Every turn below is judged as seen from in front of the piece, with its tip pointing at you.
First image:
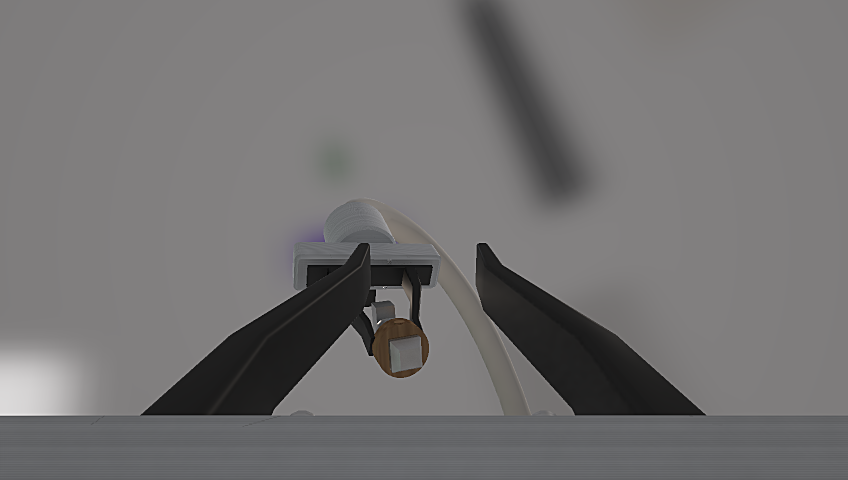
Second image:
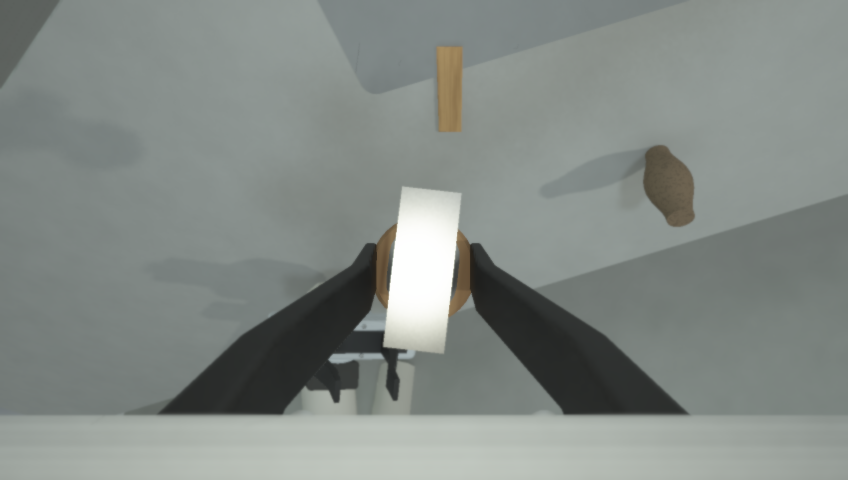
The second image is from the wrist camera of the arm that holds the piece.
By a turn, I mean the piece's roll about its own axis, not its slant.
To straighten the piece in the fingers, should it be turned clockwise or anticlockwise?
Clockwise

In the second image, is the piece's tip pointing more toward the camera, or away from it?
Away

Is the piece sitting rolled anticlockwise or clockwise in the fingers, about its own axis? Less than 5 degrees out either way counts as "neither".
Anticlockwise
